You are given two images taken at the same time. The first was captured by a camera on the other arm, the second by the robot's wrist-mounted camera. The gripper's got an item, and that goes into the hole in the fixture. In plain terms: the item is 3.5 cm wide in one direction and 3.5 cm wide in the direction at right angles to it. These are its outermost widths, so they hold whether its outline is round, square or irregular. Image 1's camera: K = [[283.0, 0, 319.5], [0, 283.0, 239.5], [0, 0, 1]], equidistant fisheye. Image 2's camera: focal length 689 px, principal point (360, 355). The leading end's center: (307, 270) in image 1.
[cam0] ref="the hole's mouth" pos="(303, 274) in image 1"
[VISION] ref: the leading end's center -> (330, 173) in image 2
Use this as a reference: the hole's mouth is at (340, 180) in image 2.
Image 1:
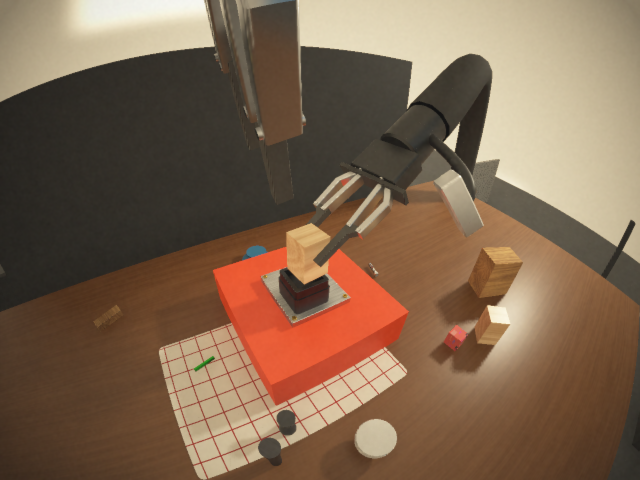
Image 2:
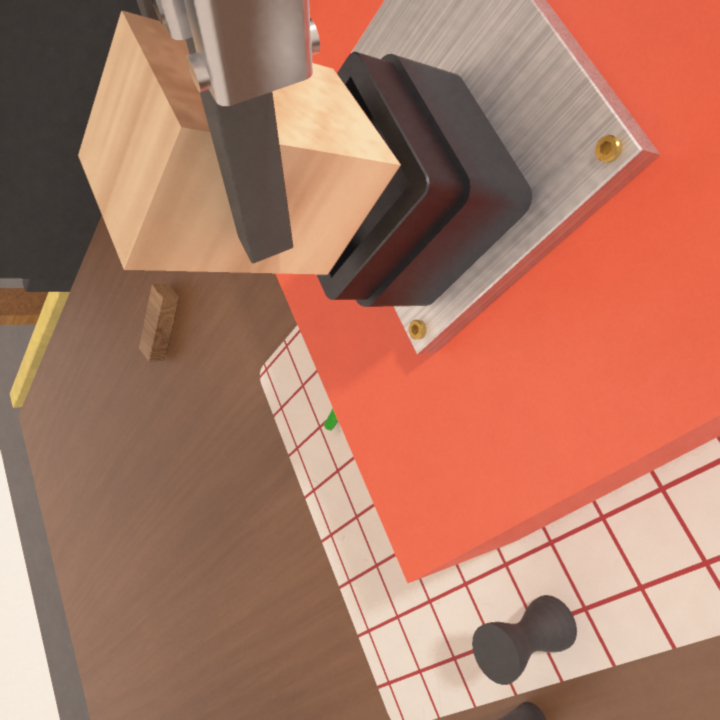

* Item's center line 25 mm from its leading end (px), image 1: (307, 254)
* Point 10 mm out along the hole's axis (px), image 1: (303, 268)
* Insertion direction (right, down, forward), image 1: [-0.04, 0.82, 0.56]
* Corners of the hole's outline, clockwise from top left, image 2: (350, 75), (410, 184), (331, 278), (284, 176)
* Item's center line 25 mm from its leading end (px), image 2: (242, 160)
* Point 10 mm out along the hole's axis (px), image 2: (309, 175)
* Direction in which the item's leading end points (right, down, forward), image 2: [0.75, -0.06, 0.66]
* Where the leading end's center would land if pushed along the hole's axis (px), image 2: (351, 176)
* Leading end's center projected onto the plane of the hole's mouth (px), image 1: (307, 274)
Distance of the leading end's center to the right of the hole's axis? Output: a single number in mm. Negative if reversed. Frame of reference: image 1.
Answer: 4.3
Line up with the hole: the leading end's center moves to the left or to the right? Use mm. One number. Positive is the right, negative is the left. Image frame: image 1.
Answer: -4.3
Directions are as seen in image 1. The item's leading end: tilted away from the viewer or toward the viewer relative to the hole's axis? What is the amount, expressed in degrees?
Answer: Toward, 0.1 degrees
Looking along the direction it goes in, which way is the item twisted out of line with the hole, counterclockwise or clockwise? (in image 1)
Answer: It's twisted 6.1° counterclockwise out of line.
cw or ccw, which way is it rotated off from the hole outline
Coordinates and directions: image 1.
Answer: ccw
